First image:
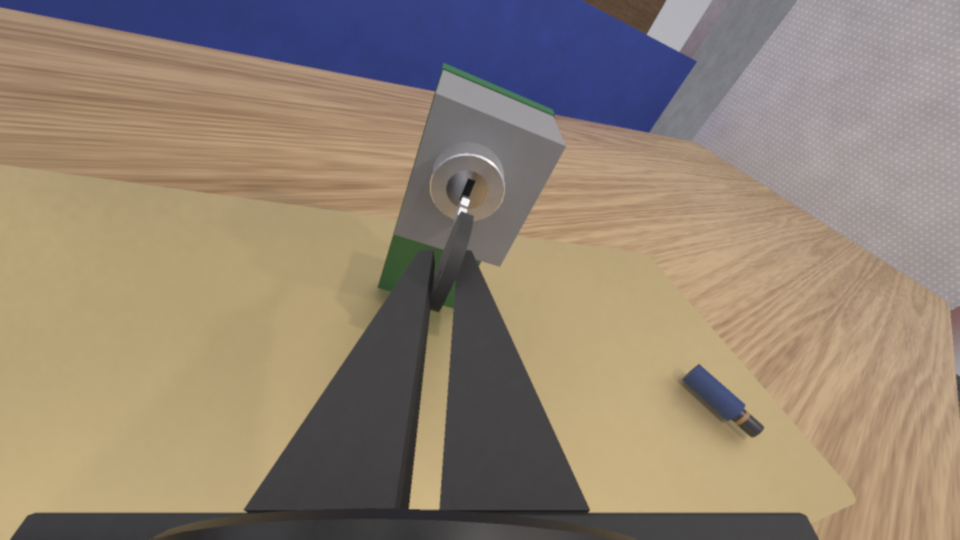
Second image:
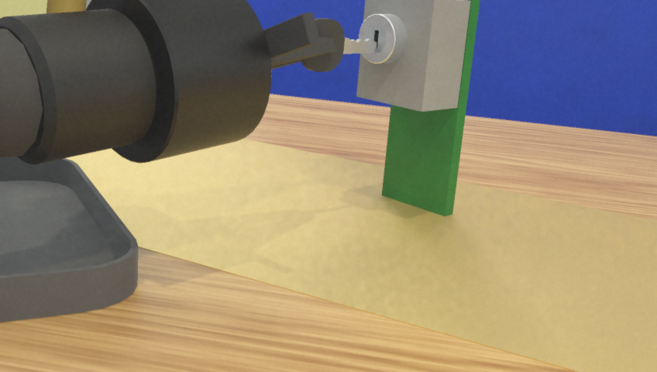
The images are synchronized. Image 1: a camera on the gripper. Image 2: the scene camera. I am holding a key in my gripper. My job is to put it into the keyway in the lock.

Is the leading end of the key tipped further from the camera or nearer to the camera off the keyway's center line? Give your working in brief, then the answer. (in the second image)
If it were straight, the key would be seen about 42° from end-on
It's seen about 47° from end-on
Its tail end leans 47 - 42 = 5° further from the camera, so its leading end points nearer to the camera
So: nearer
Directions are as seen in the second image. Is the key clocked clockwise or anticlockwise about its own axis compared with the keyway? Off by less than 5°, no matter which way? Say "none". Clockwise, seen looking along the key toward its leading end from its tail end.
none
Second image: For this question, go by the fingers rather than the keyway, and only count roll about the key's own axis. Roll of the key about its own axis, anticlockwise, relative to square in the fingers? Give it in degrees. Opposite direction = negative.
-22
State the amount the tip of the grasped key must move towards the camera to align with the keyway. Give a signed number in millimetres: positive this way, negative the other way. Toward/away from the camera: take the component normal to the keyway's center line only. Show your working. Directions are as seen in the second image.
The second image: leading end at [374, 45], keyway at [376, 38]
The first image: leading end at [464, 199], keyway at [467, 190]
Let g be the gap along the axis, d the offset away from the second image's camera, and s the offset downward in the second image
s ≈ 3.1 mm
In the second image it looks 0.6 mm out along the axis: 0.66 g + 0.75 d = 0.6
In the first image it looks -0.7 mm across the axis (right is positive): -0.99 d - 0.17 s = -0.7
Solving: g = 0.7 mm, d = 0.2 mm
So: 0.2
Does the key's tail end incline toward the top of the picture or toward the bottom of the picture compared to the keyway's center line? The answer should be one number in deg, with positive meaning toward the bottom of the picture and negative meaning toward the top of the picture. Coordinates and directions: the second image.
0
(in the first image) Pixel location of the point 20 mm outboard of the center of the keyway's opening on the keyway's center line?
[465, 222]
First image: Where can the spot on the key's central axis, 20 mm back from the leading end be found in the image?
[456, 230]
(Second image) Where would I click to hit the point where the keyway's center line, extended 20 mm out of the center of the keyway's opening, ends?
[349, 39]
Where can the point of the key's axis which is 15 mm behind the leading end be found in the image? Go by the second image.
[353, 45]
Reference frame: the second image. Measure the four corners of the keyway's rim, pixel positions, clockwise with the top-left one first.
[374, 29], [379, 30], [377, 47], [373, 46]
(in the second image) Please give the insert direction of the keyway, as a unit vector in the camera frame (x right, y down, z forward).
[0.70, -0.14, 0.70]
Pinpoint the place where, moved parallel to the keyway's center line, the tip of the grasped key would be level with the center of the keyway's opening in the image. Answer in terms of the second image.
[375, 44]
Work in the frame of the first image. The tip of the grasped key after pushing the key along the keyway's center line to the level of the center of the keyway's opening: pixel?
[464, 198]
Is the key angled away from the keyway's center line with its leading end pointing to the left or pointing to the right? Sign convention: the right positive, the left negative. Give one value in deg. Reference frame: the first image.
5
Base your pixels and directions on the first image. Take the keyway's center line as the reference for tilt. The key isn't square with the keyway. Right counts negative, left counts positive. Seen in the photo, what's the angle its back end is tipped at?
5°
